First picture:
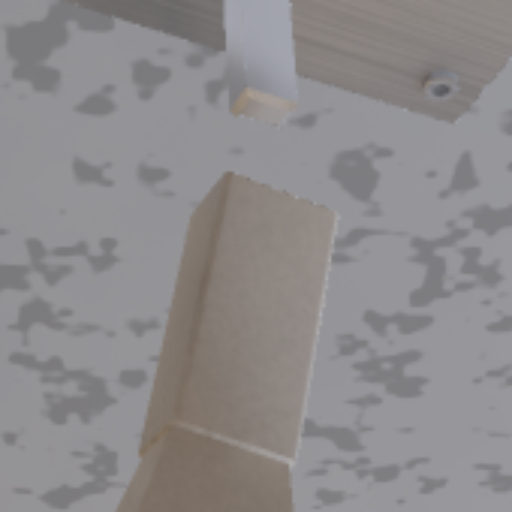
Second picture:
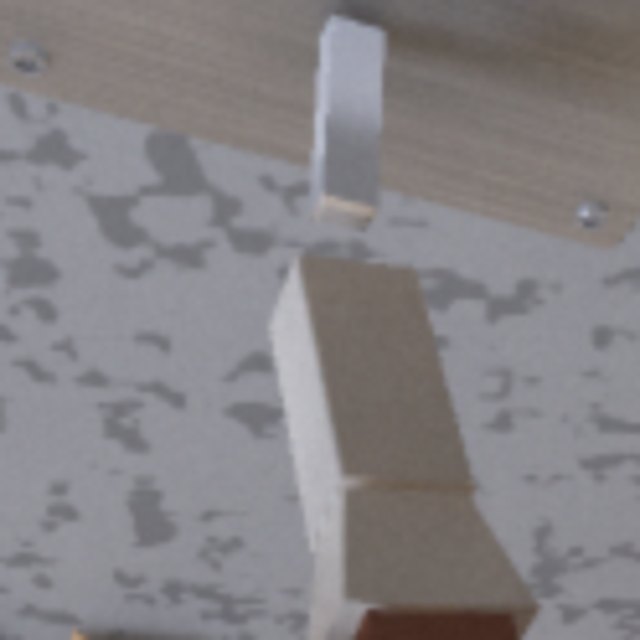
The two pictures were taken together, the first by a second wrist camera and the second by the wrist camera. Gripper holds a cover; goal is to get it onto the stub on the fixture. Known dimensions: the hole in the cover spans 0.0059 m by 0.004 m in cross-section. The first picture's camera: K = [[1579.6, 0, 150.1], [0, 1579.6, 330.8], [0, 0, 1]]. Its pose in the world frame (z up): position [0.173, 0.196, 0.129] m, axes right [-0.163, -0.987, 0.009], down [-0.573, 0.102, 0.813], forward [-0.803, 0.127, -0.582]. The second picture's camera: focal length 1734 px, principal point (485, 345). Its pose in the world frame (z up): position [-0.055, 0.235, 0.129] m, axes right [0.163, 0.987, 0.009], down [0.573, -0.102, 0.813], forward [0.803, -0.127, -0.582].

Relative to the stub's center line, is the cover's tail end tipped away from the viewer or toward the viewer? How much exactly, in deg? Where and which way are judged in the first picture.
Away, 6°
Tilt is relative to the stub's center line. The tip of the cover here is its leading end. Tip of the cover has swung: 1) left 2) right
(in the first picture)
2
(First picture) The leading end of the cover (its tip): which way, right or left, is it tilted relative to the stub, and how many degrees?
Right, 12°
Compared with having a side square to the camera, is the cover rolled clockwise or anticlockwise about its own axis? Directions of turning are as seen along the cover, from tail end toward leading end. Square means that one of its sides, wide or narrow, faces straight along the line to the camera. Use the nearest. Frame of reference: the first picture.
Clockwise
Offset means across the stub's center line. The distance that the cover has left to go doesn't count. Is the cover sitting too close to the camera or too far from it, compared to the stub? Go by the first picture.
Too far
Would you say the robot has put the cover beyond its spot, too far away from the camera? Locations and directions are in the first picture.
Yes
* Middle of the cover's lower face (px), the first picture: (263, 213)
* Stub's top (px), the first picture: (264, 112)
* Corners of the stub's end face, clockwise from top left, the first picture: (246, 93), (297, 108), (281, 131), (231, 116)
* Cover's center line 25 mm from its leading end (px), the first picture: (215, 461)
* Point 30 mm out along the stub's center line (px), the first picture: (282, 379)
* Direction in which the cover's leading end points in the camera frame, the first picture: [0.20, -0.86, 0.47]
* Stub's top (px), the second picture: (343, 218)
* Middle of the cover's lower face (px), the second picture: (342, 296)
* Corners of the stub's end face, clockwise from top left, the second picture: (322, 200), (376, 215), (364, 236), (310, 222)
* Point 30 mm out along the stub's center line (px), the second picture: (329, 500)
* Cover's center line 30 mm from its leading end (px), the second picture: (405, 573)
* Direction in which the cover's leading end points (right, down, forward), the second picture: [-0.21, -0.72, 0.66]
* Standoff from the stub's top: 10.6 mm
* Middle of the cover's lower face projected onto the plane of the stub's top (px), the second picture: (346, 204)
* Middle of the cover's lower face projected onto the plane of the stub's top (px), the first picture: (258, 127)
